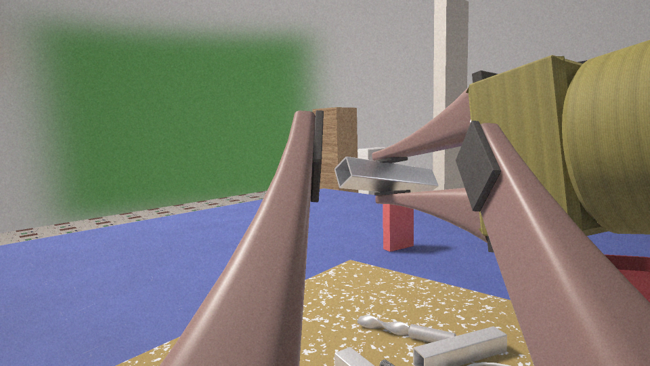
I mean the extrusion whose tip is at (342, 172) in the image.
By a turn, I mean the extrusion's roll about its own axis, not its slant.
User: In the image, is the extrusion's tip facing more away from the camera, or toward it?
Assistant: Toward
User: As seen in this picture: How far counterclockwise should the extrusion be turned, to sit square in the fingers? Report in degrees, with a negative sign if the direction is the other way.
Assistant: -26
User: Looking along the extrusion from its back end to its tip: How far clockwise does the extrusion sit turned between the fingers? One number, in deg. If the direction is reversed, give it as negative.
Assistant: +26
